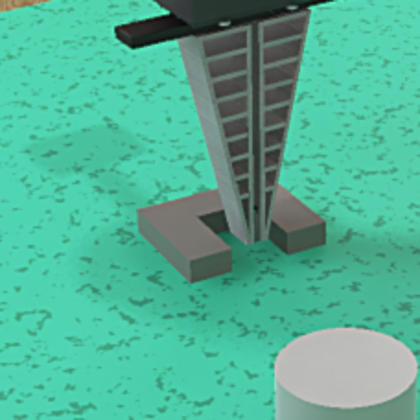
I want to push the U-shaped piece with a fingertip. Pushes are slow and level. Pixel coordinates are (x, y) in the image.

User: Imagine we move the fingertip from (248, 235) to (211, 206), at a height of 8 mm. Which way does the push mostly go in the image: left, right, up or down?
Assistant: left

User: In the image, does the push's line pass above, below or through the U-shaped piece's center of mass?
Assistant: Through it

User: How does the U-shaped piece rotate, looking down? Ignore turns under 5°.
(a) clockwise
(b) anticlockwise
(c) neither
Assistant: c
